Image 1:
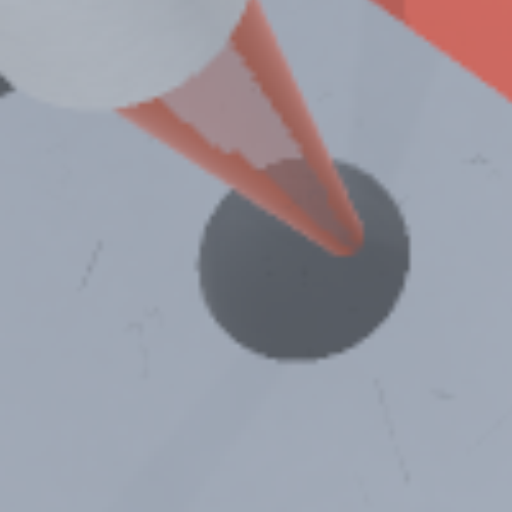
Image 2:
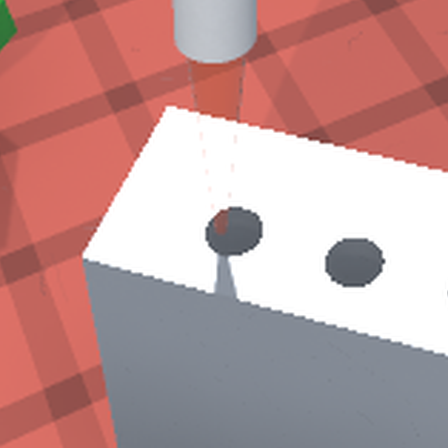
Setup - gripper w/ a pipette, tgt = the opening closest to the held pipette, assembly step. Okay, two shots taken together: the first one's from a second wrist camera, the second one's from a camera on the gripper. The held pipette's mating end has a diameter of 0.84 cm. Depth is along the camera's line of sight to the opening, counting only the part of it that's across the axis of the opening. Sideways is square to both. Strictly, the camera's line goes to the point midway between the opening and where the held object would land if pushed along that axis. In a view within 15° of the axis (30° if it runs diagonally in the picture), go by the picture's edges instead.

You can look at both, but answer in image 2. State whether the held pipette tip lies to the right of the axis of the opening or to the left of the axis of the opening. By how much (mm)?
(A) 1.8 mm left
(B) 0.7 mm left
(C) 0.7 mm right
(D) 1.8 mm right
A

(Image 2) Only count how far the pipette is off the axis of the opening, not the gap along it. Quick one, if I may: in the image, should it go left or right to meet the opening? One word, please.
right

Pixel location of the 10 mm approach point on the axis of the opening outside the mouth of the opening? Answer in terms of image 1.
(261, 177)

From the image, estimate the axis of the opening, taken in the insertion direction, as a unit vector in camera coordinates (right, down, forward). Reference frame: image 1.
[0.12, 0.43, 0.89]

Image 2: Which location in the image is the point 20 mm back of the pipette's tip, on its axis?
(218, 127)

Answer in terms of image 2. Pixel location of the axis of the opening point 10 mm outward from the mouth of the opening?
(229, 186)

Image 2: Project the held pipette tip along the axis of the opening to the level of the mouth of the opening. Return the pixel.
(222, 237)

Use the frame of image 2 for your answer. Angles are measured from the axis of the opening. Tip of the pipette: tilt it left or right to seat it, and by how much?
Right by 3°

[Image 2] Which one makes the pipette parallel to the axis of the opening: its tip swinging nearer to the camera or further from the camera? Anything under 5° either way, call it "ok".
ok

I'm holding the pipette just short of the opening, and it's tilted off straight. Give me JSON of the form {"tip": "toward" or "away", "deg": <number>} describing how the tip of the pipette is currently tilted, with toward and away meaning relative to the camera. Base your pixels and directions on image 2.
{"tip": "toward", "deg": 4}

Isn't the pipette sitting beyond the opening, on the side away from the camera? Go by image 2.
No

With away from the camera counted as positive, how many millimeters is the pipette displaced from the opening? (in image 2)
-0.7 mm

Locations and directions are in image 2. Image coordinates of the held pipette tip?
(221, 230)

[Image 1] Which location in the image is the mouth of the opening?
(303, 258)

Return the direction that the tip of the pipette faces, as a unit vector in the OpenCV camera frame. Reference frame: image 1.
[0.18, 0.37, 0.91]

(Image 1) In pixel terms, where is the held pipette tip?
(344, 236)

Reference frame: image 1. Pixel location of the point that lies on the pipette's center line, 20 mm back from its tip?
(223, 96)

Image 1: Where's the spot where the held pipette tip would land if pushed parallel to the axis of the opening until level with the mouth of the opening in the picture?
(350, 249)

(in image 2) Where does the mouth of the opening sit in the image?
(234, 231)

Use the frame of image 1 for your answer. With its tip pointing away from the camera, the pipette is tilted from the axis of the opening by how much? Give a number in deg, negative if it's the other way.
1
